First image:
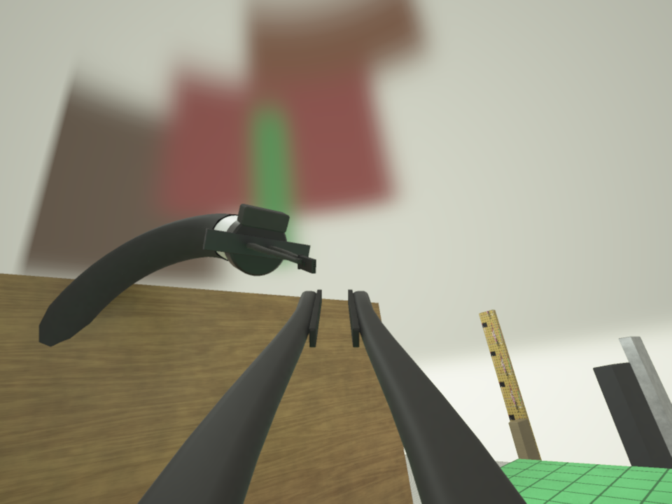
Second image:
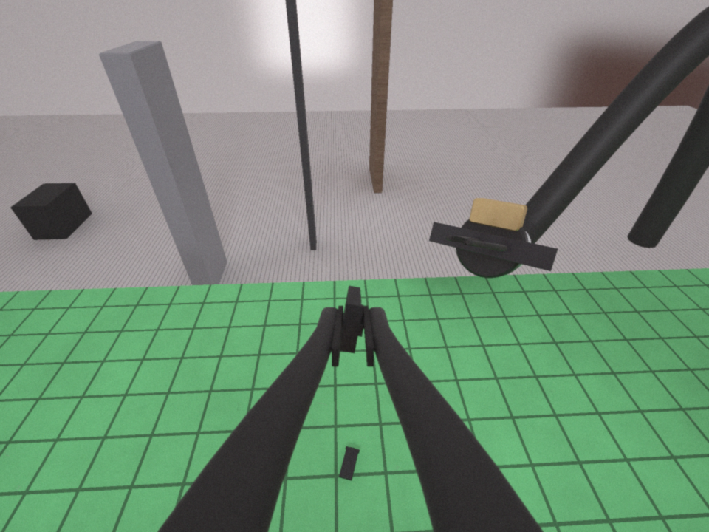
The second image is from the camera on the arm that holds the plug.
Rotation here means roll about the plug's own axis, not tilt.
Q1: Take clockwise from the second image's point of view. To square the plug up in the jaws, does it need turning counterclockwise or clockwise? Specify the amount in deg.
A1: 10° counterclockwise
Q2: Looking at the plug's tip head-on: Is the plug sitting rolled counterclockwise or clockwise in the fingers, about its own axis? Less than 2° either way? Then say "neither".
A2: counterclockwise
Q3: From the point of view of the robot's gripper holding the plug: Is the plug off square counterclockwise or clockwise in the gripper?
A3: clockwise
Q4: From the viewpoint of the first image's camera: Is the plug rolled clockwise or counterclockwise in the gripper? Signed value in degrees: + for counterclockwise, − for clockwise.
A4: 10
